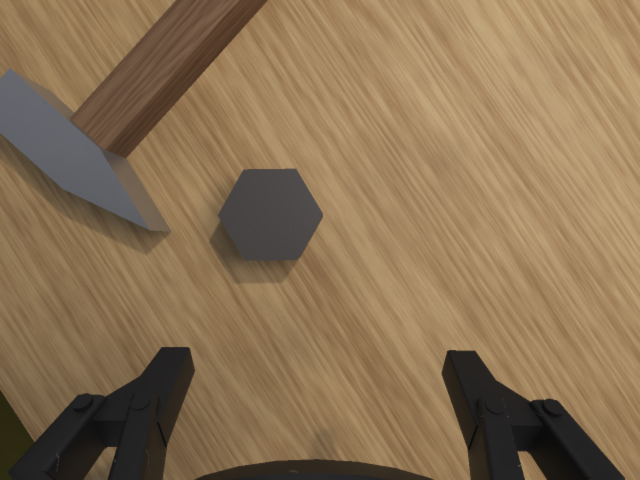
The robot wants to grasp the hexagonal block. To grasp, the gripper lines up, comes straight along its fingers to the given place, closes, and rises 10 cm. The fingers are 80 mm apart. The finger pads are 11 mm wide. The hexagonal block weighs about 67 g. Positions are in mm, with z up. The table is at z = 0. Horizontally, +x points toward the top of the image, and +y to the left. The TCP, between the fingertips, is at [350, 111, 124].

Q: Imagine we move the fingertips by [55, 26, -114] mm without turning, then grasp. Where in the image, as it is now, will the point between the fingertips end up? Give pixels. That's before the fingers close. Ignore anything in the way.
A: [277, 214]

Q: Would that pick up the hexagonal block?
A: Yes.

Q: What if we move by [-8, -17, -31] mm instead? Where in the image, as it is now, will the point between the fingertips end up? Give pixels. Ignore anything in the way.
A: [361, 356]

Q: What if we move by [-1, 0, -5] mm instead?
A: [318, 360]

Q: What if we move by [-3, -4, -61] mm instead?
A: [326, 327]

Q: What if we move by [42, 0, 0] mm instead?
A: [318, 228]

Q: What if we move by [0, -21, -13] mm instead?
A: [378, 349]

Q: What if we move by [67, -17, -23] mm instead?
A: [362, 165]

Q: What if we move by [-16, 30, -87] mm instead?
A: [265, 338]

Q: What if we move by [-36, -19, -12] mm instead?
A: [373, 452]
